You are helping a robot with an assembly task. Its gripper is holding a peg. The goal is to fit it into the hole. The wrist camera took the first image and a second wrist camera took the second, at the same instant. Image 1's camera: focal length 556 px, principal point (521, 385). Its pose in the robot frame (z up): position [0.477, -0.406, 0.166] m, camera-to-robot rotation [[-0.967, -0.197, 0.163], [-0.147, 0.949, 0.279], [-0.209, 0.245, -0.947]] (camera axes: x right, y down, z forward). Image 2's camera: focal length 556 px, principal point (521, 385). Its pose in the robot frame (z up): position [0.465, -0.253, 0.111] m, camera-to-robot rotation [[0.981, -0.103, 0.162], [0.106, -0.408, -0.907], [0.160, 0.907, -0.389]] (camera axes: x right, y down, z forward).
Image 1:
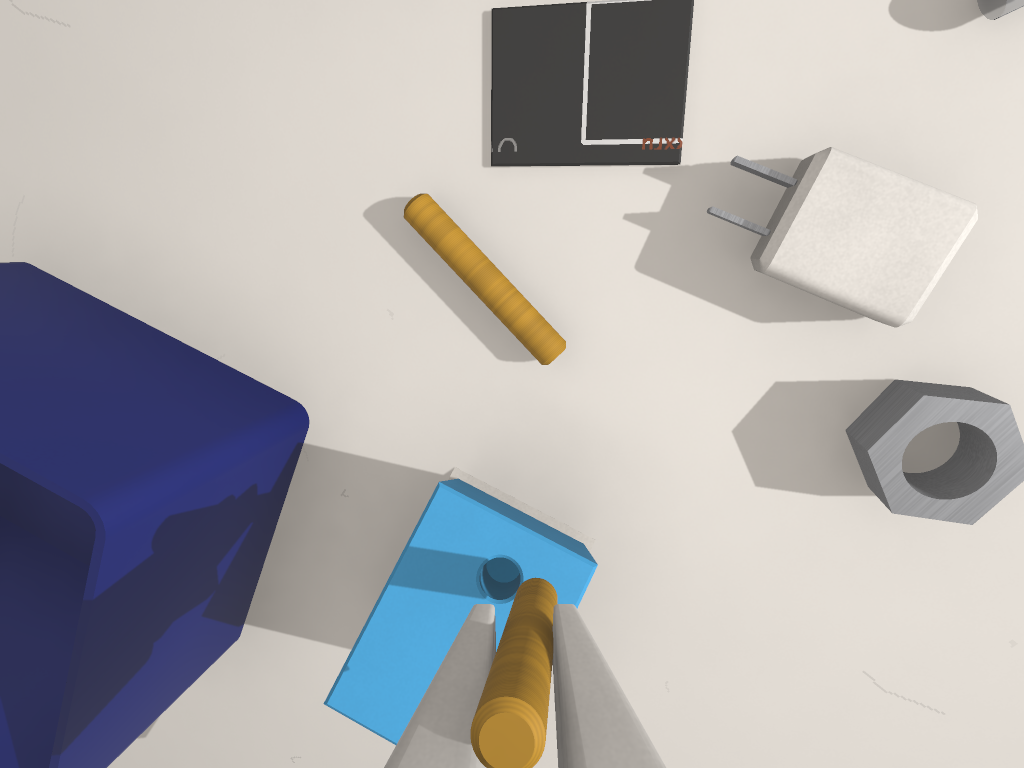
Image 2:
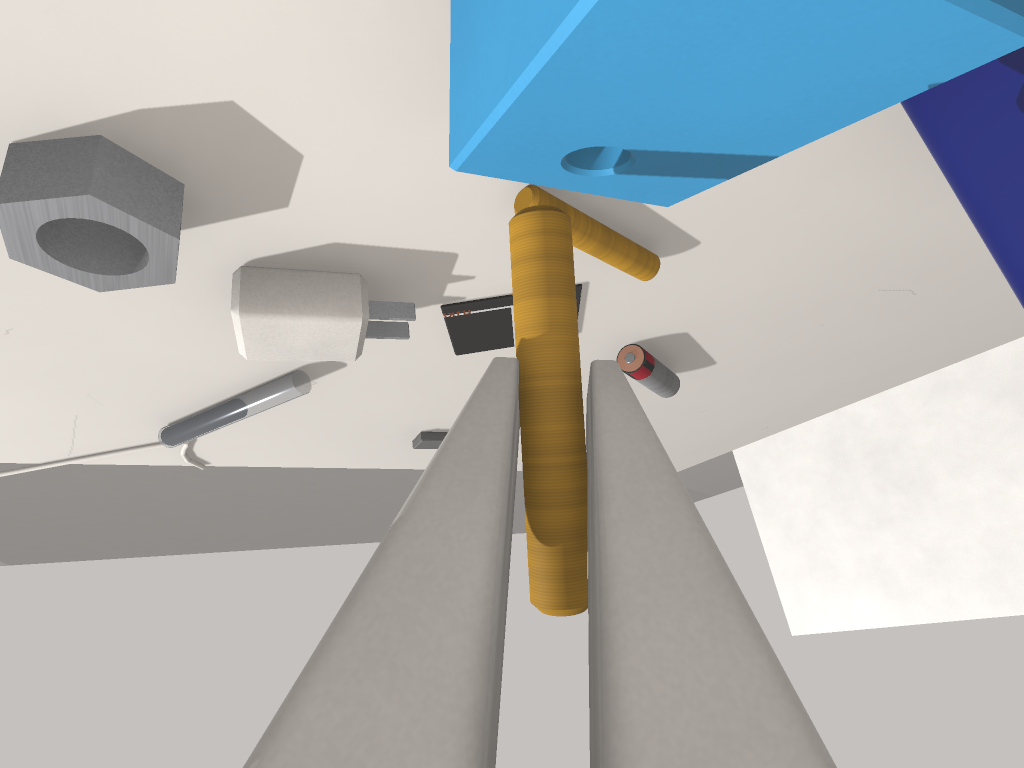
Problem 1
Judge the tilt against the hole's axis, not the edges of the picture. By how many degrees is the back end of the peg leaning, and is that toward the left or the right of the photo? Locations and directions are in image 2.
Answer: 4°, toward the right.
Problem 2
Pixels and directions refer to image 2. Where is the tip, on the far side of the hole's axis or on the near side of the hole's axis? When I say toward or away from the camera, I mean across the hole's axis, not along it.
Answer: near side
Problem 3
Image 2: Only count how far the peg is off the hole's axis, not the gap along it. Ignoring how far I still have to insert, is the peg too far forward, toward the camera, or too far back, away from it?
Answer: It's too far forward.
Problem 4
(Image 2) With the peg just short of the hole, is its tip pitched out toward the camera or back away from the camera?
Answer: Back away from the camera
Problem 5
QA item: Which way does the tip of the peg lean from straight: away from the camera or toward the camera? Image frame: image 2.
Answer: The tip leans 4° away from the camera.
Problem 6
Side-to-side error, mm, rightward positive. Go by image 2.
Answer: -9 mm
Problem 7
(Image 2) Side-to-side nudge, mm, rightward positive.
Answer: 9 mm
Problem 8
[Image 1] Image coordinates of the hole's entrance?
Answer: (499, 579)
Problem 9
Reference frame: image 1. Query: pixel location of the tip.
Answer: (537, 597)
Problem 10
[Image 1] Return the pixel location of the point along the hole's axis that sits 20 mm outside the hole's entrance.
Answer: (494, 597)
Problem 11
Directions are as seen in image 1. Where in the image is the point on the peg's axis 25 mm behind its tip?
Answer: (528, 636)
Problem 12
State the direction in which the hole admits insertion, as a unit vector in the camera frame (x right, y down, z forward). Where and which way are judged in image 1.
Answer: [0.02, 0.14, 0.99]
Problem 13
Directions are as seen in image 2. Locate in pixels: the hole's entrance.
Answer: (598, 162)
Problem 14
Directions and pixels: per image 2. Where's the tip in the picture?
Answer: (539, 214)
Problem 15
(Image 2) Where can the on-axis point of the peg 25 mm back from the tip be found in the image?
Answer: (548, 369)
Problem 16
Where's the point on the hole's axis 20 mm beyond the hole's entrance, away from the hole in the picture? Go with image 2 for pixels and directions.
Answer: (596, 284)
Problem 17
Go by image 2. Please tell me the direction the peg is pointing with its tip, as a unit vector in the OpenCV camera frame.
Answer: [-0.06, -1.00, 0.07]
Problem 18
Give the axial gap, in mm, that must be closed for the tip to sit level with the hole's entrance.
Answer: 9 mm
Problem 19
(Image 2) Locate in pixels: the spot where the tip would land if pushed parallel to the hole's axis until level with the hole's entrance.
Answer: (539, 157)
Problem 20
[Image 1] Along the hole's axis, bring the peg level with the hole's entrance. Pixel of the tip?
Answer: (536, 589)
